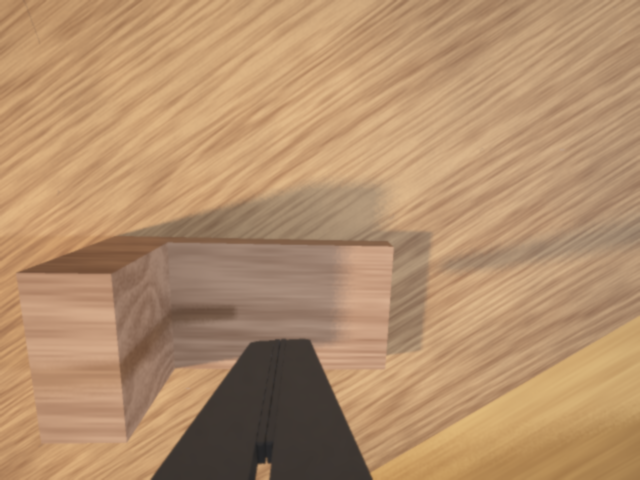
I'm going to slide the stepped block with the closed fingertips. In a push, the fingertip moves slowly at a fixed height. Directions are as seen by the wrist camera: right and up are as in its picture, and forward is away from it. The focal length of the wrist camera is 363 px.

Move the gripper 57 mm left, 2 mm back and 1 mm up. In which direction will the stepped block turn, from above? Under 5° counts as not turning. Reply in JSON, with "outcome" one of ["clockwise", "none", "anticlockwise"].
{"outcome": "none"}
